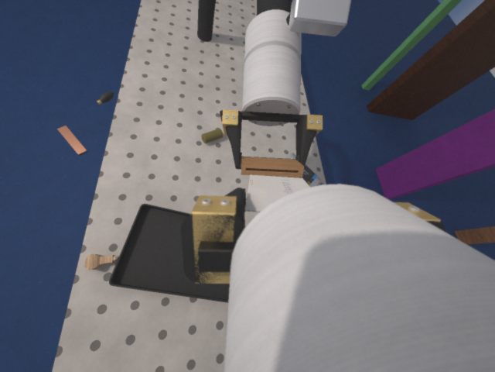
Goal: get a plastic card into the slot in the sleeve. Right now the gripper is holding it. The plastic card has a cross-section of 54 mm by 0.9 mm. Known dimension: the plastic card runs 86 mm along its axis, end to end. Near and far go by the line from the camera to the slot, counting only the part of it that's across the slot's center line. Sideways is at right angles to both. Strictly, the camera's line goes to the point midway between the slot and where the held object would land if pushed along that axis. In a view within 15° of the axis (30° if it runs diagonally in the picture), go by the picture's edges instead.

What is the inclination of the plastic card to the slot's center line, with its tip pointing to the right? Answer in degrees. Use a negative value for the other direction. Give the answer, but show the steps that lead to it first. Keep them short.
Tip at [276, 176]
50 mm back along its center line: [282, 193]
If it were straight, that would be at [286, 196]
The difference has a component of 2.5 px to the left
At about 1.29 px/mm, that's 2.5 / 1.29 = 1.9 mm
Its rear end leans asin(1.9 / 50) = 2° that way, so its tip points to the right
Answer: +2
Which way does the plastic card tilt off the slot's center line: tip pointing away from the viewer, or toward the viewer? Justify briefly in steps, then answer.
Tip at [276, 176]
50 mm back along its center line: [282, 193]
If it were straight, that would be at [286, 196]
The difference has a component of 4.2 px toward the viewer
At about 1.16 px/mm, that's 4.2 / 1.16 = 3.6 mm
Its rear end leans asin(3.6 / 50) = 4° that way, so its tip points away from the viewer
Answer: away
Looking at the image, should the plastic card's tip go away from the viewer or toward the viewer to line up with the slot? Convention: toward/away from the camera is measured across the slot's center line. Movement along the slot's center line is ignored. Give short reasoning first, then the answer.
Tip at [276, 176], slot at [272, 170]
Gap along the axis ≈ 5.5 mm
Pushed straight in, it lands at [275, 175]
Its miss has a component of 5.5 px away from the viewer
Scale that way ≈ 0.9 px/mm
Offset = 5.5 / 0.9 = 6.1 mm
Answer: toward
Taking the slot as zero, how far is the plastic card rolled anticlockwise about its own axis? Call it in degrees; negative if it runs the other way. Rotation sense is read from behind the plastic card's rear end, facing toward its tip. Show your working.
Across its tip, its midline runs from [251, 175] to [301, 178]
Matched to the slot, that would run from [251, 175] to [301, 178]
So it's rolled about 0°
Answer: 0
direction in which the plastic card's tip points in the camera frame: [0.05, -0.30, 0.95]
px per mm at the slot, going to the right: 1.0
